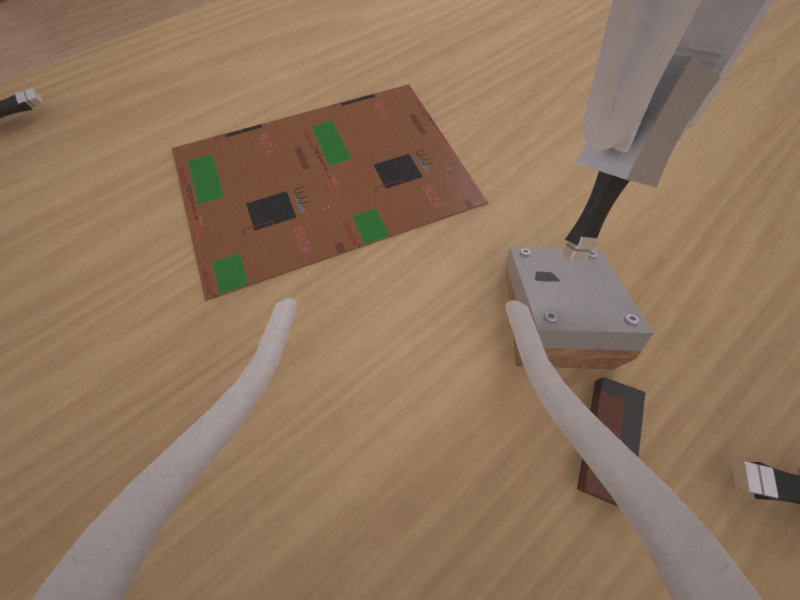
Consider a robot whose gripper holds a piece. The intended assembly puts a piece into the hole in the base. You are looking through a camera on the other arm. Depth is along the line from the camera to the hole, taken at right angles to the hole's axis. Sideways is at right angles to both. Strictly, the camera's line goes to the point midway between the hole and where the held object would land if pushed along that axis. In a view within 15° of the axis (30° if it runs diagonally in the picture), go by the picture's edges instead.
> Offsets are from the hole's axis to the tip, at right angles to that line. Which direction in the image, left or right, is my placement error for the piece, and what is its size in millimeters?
Right, 6.2 mm
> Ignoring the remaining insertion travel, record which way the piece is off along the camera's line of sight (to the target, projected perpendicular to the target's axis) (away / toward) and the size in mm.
Toward, 9.9 mm
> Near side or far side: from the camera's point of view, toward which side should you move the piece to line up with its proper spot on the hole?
Far side
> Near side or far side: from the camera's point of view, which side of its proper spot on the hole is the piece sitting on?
Near side
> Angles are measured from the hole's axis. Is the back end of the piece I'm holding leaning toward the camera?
No.
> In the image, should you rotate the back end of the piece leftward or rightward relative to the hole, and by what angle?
Leftward, 5°
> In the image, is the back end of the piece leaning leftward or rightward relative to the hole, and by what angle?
Rightward, 5°
